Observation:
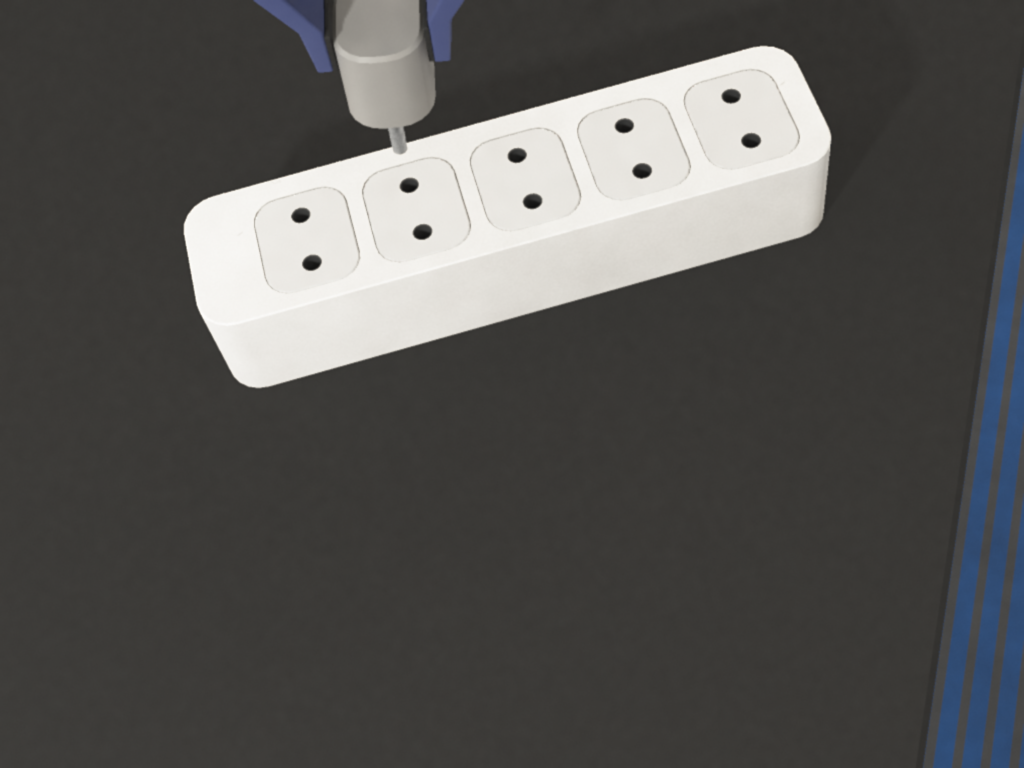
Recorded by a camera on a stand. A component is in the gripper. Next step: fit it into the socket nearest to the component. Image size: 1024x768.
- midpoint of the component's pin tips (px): (399, 125)
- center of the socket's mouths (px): (415, 208)
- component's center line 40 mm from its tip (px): (380, 29)
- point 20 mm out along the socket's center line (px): (404, 167)
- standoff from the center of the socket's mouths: 27.3 mm
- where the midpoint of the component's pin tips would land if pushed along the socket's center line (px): (415, 182)
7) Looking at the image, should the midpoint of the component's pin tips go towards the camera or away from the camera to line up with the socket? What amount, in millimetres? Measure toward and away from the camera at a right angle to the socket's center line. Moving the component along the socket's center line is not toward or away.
towards, 10.0 mm
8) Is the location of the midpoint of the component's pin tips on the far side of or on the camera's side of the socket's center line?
far side
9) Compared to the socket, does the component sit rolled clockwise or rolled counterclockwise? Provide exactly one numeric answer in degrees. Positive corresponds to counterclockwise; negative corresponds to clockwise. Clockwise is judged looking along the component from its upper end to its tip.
-11
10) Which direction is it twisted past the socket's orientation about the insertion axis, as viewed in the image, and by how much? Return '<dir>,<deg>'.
clockwise,11
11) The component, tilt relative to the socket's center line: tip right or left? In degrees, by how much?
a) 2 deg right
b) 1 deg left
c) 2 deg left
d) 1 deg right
c
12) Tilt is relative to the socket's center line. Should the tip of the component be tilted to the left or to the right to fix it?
The tip should be tilted to the right.
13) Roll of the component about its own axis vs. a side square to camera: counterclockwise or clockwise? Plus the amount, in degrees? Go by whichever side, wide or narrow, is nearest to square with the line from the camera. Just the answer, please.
clockwise, 8 deg
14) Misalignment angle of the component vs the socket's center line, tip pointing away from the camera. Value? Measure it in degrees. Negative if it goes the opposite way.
0
